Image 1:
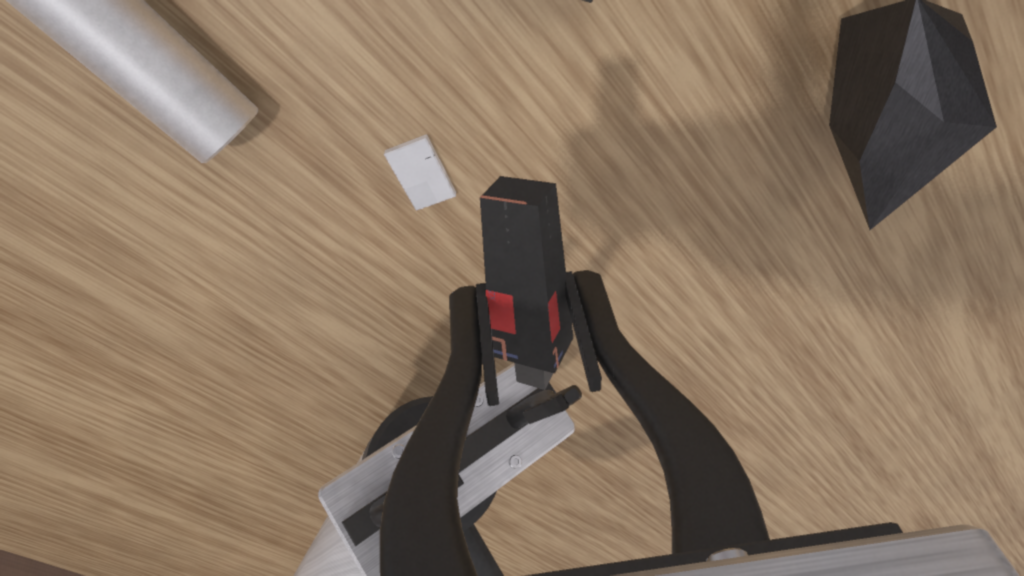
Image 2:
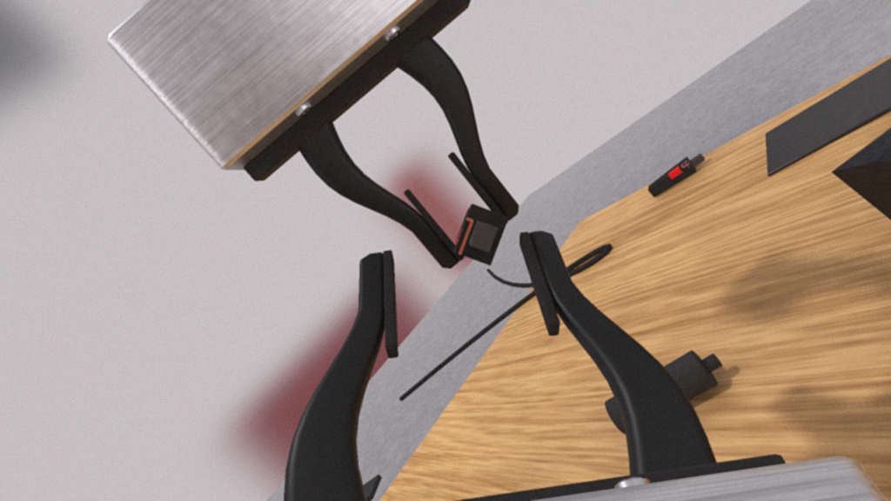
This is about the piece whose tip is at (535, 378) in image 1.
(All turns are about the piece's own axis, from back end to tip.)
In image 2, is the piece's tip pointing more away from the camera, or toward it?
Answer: toward

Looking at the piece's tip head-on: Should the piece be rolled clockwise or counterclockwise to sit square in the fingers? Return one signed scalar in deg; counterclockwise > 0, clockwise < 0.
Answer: -30

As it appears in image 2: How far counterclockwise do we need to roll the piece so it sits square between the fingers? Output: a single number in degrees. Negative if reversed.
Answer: -30

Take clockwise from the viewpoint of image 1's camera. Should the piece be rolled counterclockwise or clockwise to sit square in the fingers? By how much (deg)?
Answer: 30° counterclockwise
